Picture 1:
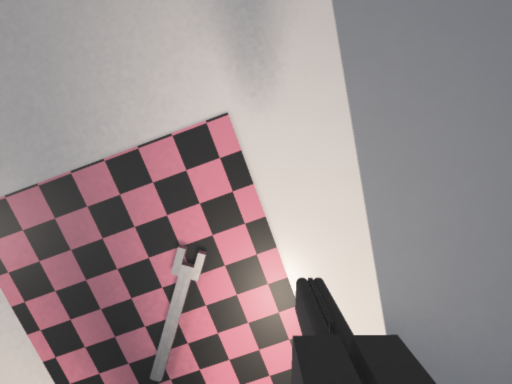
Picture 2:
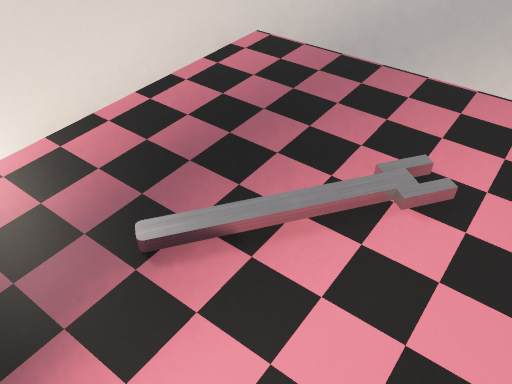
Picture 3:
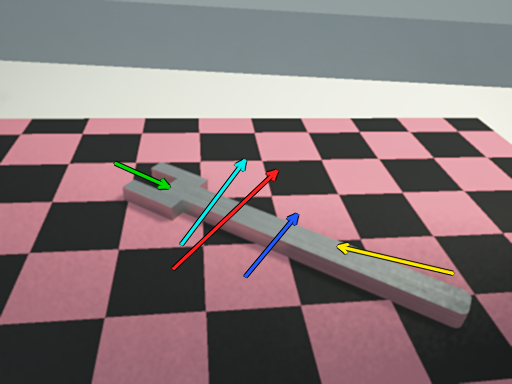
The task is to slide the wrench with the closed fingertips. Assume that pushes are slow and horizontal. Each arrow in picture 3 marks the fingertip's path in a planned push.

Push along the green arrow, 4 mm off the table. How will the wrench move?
It slides along with almost no turn.
